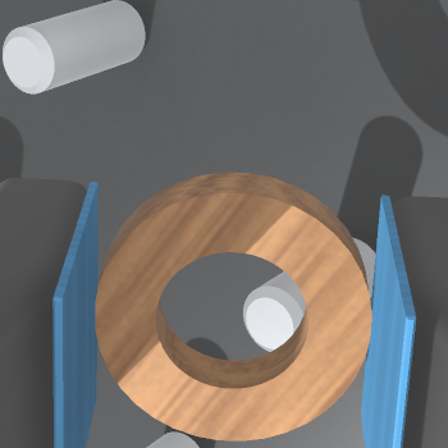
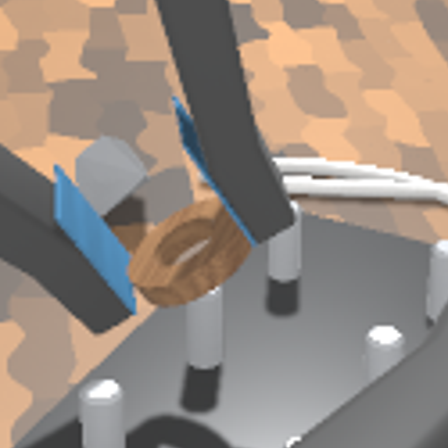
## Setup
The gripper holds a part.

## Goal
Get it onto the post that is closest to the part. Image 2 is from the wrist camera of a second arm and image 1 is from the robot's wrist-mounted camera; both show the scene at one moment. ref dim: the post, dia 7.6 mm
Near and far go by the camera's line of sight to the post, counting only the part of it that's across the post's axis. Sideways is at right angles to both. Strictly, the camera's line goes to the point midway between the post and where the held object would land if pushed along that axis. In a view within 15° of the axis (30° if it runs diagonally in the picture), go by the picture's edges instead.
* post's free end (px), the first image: (269, 323)
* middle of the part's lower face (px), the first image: (233, 295)
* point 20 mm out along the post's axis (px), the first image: (158, 396)
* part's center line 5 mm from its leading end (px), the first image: (231, 318)
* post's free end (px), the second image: (204, 286)
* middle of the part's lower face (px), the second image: (199, 262)
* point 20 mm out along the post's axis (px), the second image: (203, 200)
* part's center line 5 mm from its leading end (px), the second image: (185, 243)
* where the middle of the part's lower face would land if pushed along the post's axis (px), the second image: (200, 305)
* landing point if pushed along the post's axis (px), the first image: (287, 262)

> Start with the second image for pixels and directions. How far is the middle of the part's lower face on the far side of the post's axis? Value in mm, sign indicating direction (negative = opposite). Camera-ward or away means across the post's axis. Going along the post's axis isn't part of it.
-7.5

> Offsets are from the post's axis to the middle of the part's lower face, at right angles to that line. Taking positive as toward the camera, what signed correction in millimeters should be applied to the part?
-7.5 mm

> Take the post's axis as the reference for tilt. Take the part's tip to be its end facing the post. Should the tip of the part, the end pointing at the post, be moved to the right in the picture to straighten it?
No

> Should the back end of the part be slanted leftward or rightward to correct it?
It should be slanted rightward.

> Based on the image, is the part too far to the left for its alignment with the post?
Yes

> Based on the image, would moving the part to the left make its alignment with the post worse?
Yes

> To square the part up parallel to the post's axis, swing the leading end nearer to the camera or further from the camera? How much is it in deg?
nearer, 3 degrees

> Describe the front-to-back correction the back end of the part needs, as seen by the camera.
Leaning away from the camera

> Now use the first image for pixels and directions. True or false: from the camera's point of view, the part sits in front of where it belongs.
True

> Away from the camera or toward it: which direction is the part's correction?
Away from the camera.
